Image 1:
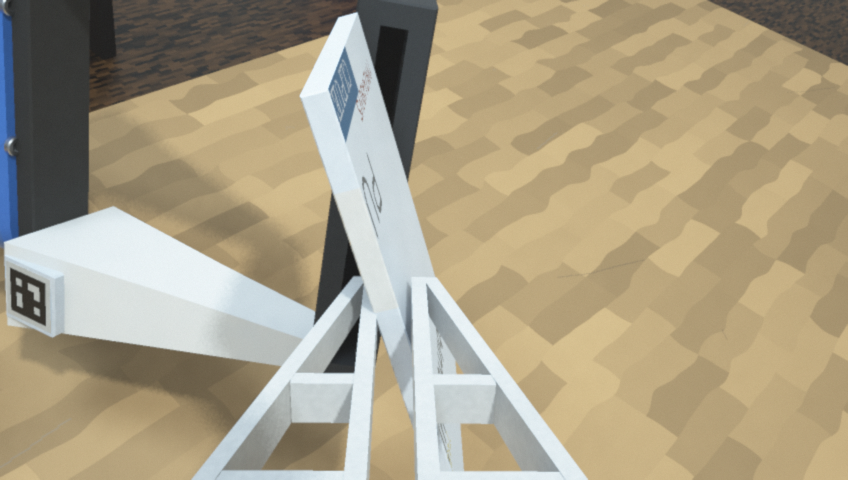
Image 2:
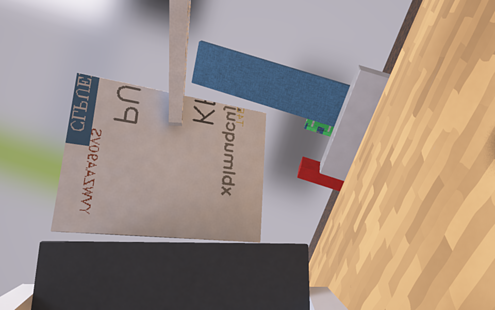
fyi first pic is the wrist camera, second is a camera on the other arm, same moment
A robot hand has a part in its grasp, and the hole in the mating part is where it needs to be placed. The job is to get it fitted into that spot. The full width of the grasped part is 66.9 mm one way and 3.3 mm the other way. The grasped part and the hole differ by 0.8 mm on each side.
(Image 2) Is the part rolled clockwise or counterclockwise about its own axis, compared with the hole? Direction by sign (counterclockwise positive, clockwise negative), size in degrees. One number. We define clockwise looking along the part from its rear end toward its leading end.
+25

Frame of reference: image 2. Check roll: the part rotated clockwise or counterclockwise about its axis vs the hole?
Counterclockwise

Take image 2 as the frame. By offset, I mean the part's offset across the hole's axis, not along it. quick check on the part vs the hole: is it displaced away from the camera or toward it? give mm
away from the camera, 6.8 mm

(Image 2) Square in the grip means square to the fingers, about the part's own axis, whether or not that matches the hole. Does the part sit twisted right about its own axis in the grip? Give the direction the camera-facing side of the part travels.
Yes

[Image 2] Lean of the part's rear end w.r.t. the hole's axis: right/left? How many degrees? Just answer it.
Right, 2°

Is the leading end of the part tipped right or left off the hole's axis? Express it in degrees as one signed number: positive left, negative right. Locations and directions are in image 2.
+2

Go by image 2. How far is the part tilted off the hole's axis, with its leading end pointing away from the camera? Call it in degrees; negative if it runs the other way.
+1

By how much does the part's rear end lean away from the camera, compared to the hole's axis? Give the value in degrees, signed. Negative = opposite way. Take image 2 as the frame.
-1
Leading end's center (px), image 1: [401, 194]
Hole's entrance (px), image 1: [365, 211]
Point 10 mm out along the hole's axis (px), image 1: [363, 232]
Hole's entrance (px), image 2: [178, 242]
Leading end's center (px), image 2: [166, 237]
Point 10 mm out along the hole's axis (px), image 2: [180, 209]
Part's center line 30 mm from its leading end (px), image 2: [175, 147]
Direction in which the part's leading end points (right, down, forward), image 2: [-0.05, 0.97, -0.22]
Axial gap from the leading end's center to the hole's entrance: 1.4 mm
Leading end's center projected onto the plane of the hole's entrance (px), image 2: [166, 242]
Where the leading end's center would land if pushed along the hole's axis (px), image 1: [401, 191]
